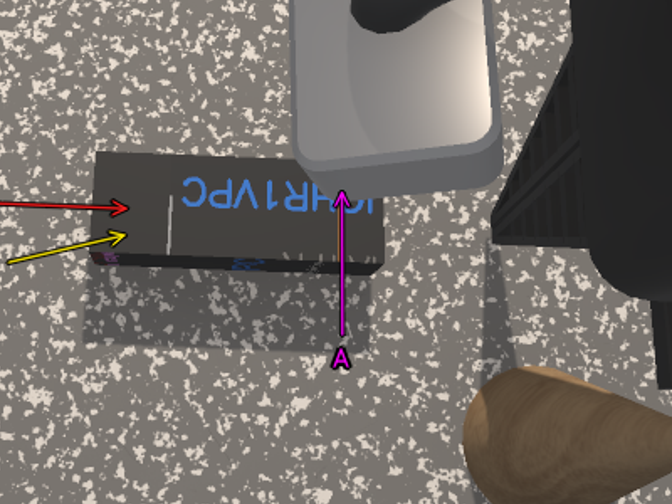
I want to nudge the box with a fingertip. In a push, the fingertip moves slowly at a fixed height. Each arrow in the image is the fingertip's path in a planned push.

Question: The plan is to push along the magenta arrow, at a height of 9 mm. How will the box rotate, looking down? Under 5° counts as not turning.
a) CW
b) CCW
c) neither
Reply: b
